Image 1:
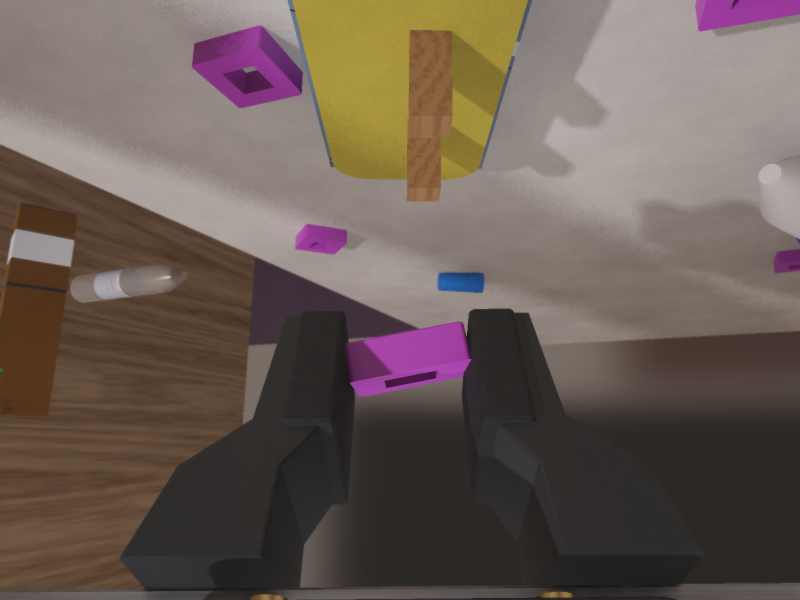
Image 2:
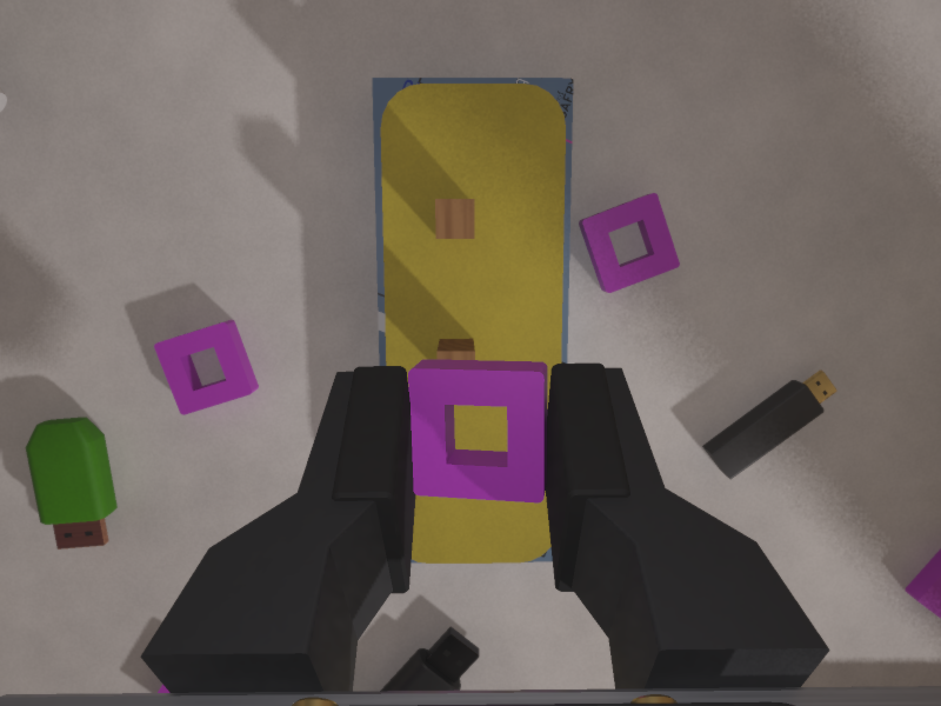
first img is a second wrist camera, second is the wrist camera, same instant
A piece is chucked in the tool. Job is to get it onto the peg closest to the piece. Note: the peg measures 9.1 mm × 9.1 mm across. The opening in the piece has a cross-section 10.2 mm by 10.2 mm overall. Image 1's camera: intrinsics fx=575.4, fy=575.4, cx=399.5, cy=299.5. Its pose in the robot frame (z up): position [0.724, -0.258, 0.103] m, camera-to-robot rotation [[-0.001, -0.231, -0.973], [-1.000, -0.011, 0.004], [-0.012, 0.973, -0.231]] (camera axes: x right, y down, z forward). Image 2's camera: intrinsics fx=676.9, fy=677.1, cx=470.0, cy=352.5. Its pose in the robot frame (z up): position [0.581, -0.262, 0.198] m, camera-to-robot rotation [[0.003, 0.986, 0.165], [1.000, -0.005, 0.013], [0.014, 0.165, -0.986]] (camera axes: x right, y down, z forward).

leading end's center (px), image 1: (404, 344)
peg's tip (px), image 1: (429, 127)
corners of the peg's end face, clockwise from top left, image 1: (408, 115), (452, 116), (449, 138), (408, 137)
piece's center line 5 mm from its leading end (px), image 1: (409, 369)
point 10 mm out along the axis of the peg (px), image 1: (429, 170)
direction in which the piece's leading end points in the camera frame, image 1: [-0.19, -0.94, 0.28]
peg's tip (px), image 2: (456, 369)
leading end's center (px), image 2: (483, 422)
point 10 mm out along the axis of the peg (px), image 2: (455, 378)
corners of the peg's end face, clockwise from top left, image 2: (436, 351), (475, 350), (475, 388), (437, 388)
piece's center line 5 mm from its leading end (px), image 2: (478, 431)
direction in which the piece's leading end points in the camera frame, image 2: [0.19, -0.21, 0.96]
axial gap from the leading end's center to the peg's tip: 47.3 mm
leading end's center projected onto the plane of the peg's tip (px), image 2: (477, 370)
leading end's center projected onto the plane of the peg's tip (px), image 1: (406, 126)

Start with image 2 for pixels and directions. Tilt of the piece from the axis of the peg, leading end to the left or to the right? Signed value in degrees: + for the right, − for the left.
12

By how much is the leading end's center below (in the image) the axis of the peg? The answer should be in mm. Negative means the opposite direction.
0.1

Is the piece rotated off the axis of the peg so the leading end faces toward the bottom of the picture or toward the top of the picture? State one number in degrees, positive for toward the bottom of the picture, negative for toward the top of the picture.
-3

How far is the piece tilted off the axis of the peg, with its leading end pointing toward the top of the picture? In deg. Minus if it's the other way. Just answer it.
3

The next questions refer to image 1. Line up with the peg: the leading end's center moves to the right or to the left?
right
